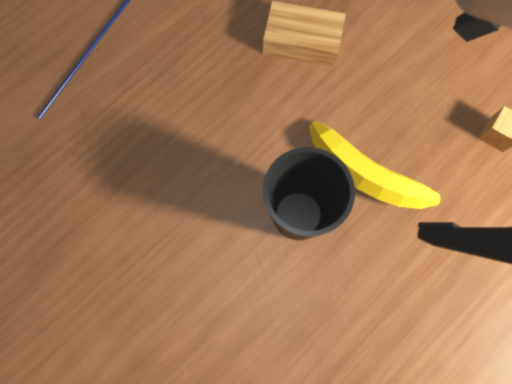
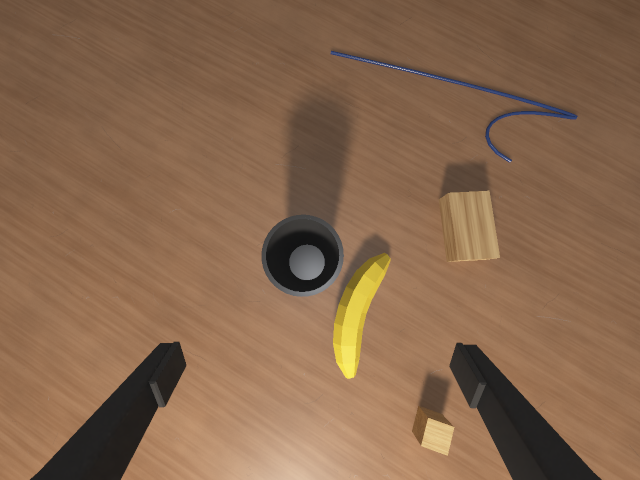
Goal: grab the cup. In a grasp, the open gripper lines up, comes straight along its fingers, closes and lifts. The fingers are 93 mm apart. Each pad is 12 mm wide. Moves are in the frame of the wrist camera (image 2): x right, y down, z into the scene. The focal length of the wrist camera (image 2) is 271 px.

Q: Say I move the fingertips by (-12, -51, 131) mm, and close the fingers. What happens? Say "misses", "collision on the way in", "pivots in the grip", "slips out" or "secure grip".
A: secure grip
